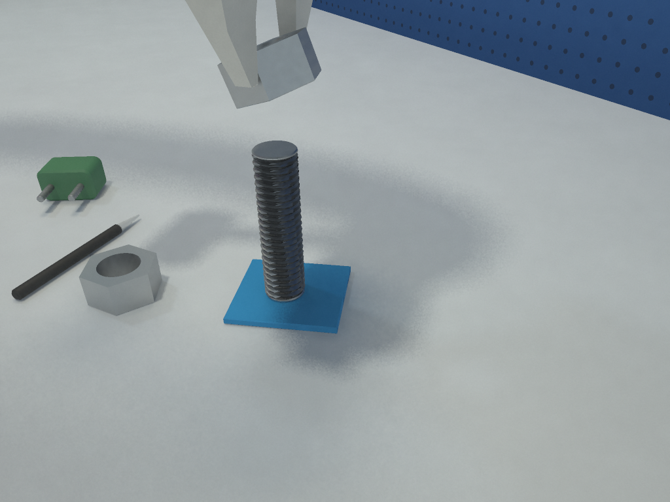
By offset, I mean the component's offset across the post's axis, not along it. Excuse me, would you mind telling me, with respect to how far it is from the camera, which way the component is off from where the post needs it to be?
Too near the camera

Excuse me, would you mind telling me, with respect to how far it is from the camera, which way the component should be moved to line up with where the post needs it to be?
Farther from the camera

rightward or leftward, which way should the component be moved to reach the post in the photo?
leftward

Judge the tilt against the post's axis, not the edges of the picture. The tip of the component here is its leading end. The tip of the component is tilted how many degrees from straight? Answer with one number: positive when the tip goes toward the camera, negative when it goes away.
+9°

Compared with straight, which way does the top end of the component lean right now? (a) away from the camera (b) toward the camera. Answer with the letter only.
a

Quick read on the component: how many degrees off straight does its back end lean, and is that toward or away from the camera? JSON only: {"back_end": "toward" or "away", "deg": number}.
{"back_end": "away", "deg": 9}

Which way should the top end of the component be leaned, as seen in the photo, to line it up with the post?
Right

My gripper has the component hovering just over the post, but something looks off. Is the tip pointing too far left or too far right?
Too far right.
